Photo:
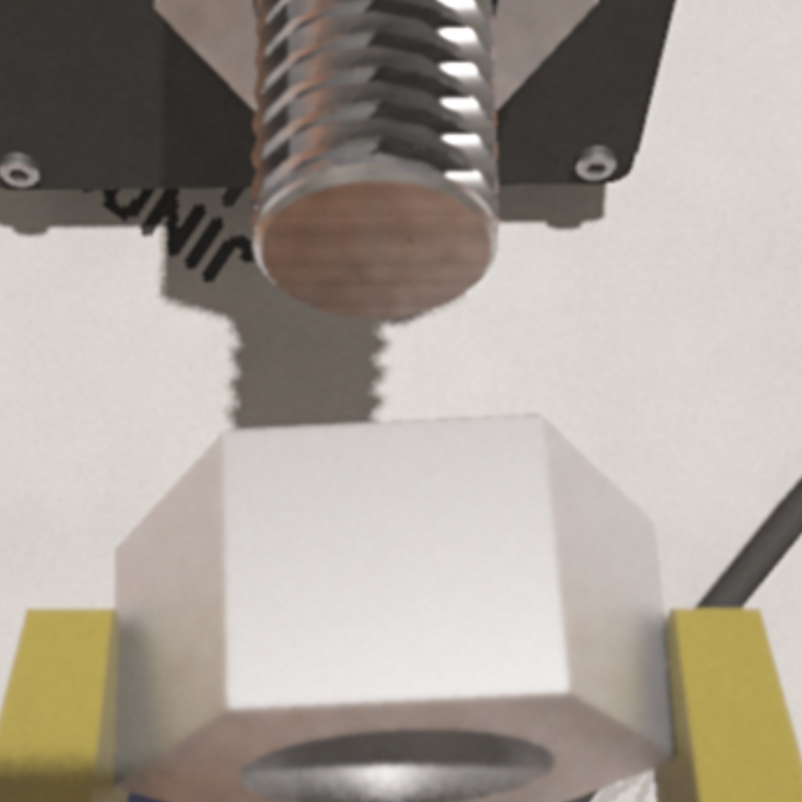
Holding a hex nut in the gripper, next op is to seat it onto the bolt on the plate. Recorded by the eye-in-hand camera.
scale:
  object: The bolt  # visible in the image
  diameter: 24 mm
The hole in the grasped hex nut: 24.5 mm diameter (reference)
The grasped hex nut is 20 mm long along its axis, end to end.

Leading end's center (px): (384, 532)
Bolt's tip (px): (375, 254)
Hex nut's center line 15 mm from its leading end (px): (393, 706)
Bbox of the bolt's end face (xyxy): [260, 181, 491, 317]
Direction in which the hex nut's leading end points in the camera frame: [-0.05, -0.95, 0.30]
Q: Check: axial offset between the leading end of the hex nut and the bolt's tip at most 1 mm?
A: No
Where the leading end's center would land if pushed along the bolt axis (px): (382, 203)
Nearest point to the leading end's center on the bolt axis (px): (376, 568)
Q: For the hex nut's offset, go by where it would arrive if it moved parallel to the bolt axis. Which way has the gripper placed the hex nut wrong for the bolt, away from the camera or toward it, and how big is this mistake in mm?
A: Toward the camera, 7.7 mm.
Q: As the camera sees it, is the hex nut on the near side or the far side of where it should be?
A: the near side
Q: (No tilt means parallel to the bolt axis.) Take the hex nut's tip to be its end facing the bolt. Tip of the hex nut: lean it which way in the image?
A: Right
